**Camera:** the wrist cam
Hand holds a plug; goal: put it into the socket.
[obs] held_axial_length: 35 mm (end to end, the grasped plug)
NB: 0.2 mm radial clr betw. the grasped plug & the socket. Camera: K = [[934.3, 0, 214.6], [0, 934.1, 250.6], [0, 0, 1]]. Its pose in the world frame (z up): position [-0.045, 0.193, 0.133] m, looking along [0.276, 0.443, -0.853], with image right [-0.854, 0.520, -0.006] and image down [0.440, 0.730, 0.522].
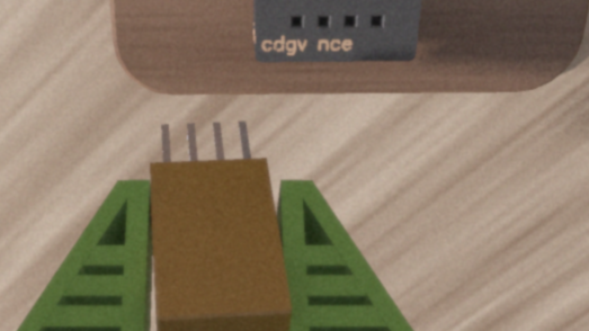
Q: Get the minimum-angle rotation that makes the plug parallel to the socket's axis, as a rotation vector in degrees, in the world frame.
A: [16, -5, 0]
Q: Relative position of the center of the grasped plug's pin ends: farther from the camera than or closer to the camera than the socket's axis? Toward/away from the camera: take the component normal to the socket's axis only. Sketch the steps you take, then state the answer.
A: Leading end at [203, 125], socket at [337, 21]
Gap along the axis ≈ 3.0 mm
Pushed straight in, it lands at [203, 116]
Its miss has a component of 76.4 px farther from the camera
Scale that way ≈ 7.04 px/mm
Offset = 76.4 / 7.04 = 10.9 mm
Final answer: Farther
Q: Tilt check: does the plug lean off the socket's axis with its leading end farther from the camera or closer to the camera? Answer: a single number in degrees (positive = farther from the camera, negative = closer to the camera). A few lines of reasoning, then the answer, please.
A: Leading end at [203, 125]
30 mm back along its center line: [220, 295]
If it were straight, that would be at [198, 237]
The difference has a component of 66.0 px farther from the camera
At about 7.59 px/mm, that's 66.0 / 7.59 = 8.7 mm
Its back end leans asin(8.7 / 30) = 17° that way, so its leading end points closer to the camera
Final answer: -17
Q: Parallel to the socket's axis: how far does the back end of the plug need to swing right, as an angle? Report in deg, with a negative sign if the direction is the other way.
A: -2
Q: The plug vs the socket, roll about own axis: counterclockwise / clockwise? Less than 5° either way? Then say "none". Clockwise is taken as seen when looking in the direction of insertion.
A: none
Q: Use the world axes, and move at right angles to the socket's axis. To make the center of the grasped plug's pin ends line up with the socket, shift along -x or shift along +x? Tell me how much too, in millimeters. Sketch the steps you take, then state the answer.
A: Move right ≈ 19.4 mm, along [-0.92, 0.39, 0.00]
Move farther from the camera ≈ -10.9 mm, along [0.39, 0.92, 0.00]
x: 19.4 × -0.92 + -10.9 × 0.39 = -22.1 mm
Final answer: -x, 22.1 mm
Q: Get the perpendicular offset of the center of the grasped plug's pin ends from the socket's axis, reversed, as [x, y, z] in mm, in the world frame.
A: [-22.1, -2.4, 0.0]
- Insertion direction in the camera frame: [0.01, -0.52, 0.85]
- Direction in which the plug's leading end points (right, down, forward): [-0.07, -0.74, 0.67]
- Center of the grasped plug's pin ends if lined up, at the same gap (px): [339, 28]
